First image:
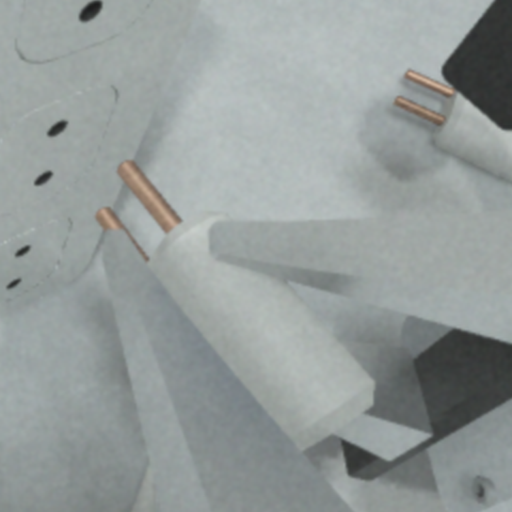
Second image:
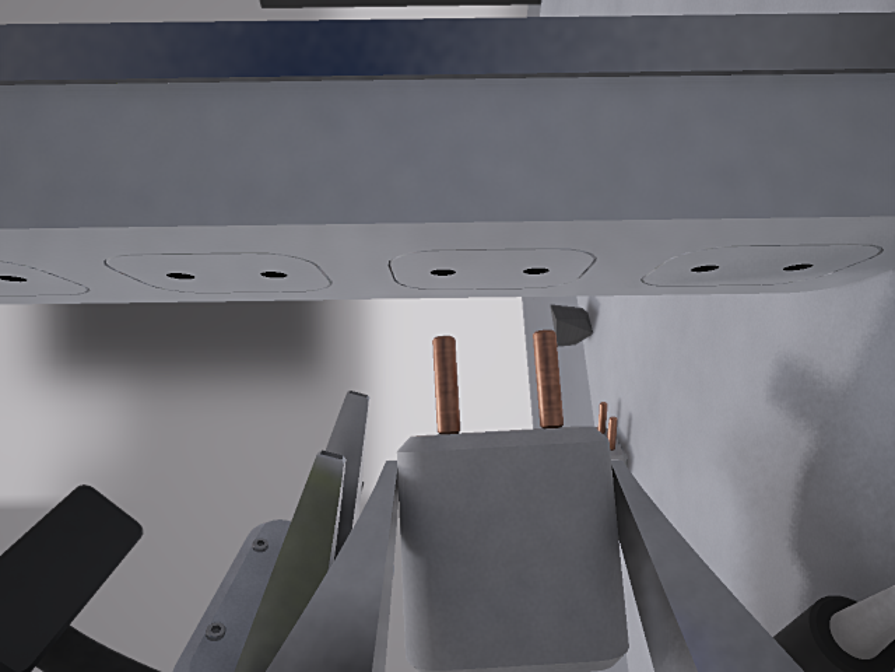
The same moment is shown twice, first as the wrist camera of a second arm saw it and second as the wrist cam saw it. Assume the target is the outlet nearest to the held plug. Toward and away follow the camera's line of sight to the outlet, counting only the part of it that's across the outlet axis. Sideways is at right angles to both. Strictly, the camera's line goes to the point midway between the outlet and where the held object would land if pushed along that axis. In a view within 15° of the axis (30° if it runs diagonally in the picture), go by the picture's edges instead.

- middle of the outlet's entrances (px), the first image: (50, 154)
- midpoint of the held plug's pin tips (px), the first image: (112, 189)
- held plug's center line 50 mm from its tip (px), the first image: (278, 402)
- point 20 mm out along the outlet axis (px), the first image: (102, 223)
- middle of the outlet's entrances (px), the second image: (489, 271)
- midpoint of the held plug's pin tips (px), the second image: (493, 334)
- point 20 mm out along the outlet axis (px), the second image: (492, 369)
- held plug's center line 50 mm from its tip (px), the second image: (513, 615)
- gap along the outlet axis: 14 mm
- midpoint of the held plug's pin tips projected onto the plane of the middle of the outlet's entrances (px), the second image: (492, 262)
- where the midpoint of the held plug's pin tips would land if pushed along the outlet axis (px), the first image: (75, 143)
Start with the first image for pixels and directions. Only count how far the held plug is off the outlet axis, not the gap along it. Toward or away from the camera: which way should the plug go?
Toward the camera
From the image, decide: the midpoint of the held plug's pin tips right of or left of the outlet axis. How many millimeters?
right, 6 mm
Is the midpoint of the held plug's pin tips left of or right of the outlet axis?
right
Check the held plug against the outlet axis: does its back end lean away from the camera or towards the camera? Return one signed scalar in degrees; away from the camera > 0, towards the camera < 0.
2
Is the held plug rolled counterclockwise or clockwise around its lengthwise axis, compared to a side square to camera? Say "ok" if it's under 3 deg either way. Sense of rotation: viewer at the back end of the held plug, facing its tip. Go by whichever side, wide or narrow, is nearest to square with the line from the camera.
clockwise
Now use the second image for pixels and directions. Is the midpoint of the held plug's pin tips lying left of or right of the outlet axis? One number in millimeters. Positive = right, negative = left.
1
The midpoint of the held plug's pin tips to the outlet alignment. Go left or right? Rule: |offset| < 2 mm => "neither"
neither
